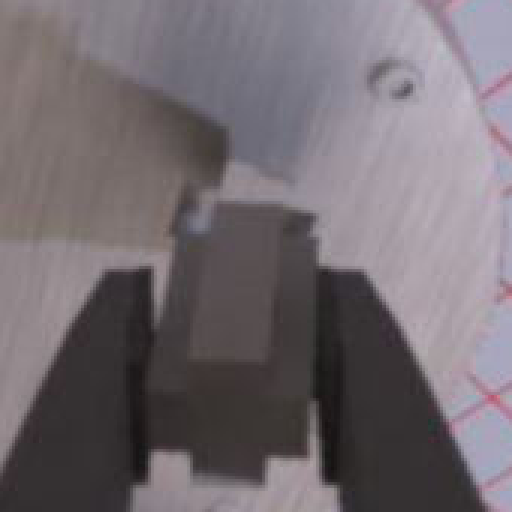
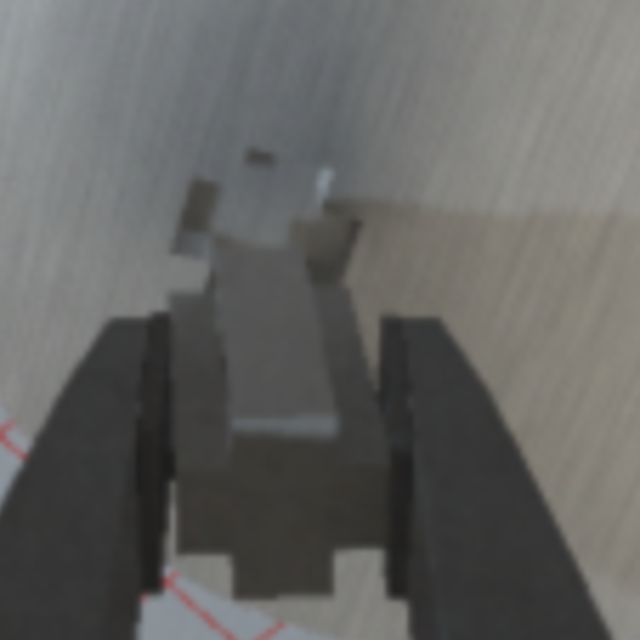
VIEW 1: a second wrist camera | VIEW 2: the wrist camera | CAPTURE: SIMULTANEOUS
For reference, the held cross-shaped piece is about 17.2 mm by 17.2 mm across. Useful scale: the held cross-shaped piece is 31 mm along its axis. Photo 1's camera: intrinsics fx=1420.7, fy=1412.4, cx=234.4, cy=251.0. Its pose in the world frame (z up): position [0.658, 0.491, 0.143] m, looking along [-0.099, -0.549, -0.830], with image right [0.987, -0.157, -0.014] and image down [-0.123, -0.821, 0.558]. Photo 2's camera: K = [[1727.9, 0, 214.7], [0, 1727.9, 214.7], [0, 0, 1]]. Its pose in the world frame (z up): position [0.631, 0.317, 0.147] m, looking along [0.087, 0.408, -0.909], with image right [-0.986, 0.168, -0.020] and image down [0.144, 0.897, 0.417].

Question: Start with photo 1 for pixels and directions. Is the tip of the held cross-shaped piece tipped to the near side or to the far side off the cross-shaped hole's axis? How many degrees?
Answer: 0°

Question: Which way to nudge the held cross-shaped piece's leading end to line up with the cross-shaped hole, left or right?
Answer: left

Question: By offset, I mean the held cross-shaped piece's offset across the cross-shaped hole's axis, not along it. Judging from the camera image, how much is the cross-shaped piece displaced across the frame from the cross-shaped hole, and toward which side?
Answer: 1 mm toward the right

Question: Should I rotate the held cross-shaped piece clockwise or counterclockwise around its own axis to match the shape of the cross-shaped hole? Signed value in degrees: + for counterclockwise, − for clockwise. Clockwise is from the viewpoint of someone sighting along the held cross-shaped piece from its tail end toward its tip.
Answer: -16

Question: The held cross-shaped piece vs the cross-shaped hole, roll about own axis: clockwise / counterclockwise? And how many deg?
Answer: 16° counterclockwise

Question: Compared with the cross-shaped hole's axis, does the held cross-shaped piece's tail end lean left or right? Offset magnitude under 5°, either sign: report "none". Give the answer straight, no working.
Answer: none

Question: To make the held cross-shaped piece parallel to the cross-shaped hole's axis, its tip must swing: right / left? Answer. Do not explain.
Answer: left

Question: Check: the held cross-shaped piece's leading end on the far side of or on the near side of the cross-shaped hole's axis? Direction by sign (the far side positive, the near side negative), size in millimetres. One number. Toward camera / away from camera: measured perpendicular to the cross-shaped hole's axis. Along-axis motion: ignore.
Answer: -3

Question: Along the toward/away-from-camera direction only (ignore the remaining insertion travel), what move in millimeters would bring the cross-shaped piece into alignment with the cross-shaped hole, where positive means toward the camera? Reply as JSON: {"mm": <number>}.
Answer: {"mm": -3}
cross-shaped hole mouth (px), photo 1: (242, 224)
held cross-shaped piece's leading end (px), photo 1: (248, 261)
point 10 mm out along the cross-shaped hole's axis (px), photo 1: (241, 268)
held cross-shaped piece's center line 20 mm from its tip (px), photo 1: (235, 363)
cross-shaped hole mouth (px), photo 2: (266, 237)
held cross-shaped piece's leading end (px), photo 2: (258, 326)
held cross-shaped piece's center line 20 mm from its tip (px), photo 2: (274, 439)
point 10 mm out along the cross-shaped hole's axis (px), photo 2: (266, 281)
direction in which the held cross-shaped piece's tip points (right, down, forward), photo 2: [-0.04, -0.42, 0.91]
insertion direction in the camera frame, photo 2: [0.02, -0.42, 0.91]
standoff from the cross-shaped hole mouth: 13 mm
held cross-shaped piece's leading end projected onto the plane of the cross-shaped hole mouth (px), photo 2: (258, 265)
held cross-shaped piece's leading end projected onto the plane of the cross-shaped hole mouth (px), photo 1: (248, 204)

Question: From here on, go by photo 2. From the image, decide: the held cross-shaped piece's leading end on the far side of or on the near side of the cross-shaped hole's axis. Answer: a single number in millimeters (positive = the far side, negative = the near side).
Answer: 3
